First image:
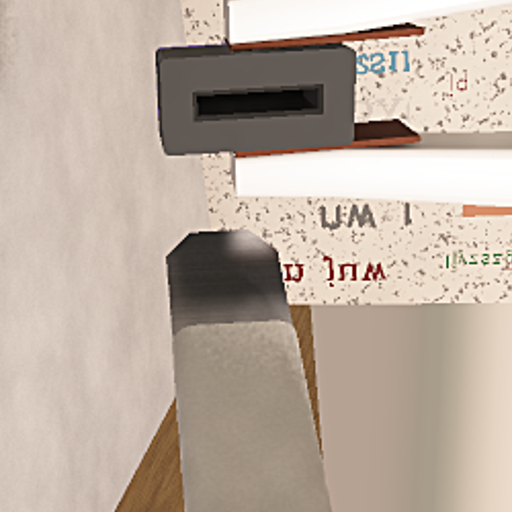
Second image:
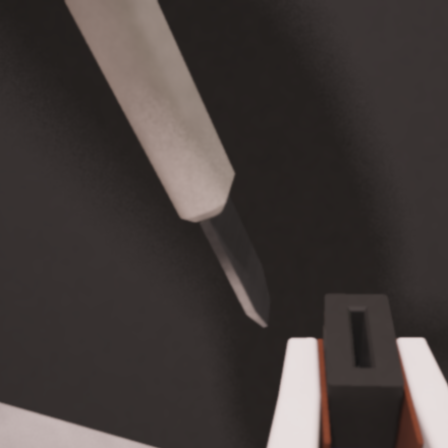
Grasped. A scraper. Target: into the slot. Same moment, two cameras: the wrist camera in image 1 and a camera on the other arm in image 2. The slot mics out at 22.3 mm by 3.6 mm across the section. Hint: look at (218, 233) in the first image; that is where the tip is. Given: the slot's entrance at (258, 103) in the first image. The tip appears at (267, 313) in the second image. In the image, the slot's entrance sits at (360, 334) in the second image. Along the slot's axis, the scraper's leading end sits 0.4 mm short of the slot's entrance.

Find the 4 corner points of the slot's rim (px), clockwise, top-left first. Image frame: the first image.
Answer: (197, 96), (319, 88), (318, 109), (197, 116)

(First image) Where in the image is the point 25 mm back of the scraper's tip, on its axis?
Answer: (229, 313)

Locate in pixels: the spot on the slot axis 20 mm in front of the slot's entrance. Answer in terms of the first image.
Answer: (272, 118)

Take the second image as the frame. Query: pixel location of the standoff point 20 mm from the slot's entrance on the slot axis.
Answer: (366, 263)

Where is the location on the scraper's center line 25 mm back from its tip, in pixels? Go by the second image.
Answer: (226, 230)

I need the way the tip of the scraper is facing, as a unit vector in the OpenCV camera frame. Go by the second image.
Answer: [0.35, 0.77, 0.53]

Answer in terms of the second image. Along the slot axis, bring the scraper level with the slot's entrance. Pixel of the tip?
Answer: (267, 314)

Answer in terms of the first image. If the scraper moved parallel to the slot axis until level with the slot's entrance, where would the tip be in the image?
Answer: (218, 232)

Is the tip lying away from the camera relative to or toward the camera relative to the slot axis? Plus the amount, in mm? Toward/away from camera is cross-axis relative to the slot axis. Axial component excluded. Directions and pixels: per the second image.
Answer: 7.6 mm away

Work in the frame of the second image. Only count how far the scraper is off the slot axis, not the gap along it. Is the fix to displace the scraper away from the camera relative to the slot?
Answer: No

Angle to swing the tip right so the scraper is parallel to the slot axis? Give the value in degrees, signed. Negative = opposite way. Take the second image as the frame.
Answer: -20

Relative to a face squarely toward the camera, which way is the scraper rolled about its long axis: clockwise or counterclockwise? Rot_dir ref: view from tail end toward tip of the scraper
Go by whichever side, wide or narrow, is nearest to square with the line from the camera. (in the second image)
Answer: Clockwise

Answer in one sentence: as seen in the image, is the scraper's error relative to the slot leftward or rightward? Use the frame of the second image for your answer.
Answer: Its error is leftward.

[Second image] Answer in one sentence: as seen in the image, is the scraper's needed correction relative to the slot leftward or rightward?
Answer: Its needed correction is rightward.
